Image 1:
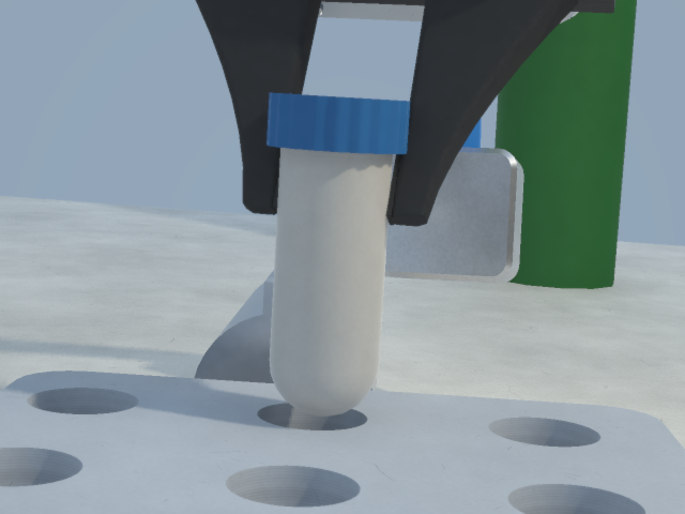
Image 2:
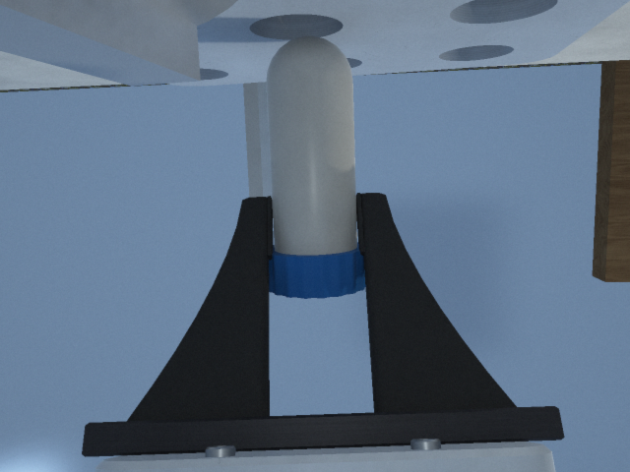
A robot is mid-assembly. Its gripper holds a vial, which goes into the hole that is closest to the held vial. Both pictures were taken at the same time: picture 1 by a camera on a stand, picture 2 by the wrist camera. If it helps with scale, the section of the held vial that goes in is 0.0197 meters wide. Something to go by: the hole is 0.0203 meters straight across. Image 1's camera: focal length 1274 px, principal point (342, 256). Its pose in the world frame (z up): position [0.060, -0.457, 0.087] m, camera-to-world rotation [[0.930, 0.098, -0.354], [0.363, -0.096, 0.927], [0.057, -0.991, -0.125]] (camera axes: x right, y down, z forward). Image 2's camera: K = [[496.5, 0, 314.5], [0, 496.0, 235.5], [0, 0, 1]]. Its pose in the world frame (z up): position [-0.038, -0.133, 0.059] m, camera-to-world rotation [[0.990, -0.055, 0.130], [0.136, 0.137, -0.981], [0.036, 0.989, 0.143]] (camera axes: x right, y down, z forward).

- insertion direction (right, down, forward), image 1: [-0.06, 0.99, 0.12]
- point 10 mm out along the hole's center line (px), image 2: (298, 75)
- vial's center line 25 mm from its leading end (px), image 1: (329, 276)
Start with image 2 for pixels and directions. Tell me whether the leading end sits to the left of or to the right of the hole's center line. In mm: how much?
2.4 mm right
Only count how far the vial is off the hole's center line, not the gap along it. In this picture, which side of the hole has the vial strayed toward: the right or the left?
It has strayed toward the right.
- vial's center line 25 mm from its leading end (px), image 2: (312, 151)
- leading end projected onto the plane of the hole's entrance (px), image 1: (320, 421)
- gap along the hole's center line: 1.4 mm
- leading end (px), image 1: (321, 413)
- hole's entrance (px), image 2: (296, 28)
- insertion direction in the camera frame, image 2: [-0.04, -0.99, -0.14]
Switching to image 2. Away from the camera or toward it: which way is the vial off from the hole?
away
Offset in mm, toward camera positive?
-3.1 mm
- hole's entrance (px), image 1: (312, 415)
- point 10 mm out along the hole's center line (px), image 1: (315, 362)
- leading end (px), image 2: (307, 38)
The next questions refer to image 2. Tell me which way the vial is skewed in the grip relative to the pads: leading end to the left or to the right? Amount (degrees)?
0°
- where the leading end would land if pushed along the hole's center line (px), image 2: (307, 31)
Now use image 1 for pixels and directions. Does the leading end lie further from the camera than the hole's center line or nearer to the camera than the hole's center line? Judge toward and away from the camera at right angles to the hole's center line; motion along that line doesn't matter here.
nearer
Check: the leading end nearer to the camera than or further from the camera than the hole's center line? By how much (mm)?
3.6 mm nearer
